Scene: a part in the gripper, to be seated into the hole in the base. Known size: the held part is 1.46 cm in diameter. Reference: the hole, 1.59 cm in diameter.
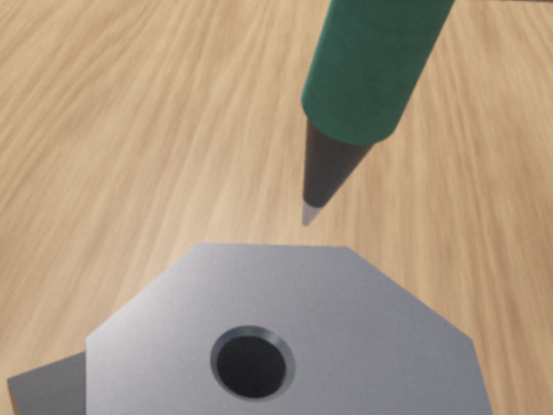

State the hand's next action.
It's lined up and straight, so guide it straight in.
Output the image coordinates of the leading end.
(305, 222)
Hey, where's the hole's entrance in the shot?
(253, 362)
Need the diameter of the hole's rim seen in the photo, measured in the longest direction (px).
72 px
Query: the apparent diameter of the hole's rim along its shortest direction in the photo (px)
61 px
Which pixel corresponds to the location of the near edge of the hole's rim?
(241, 392)
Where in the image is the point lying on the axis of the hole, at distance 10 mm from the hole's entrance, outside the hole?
(262, 340)
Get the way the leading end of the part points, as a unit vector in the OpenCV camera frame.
[-0.17, 0.53, 0.83]
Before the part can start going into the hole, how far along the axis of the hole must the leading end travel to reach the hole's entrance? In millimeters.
49.3 mm
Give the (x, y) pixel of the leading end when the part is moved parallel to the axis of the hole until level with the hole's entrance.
(251, 361)
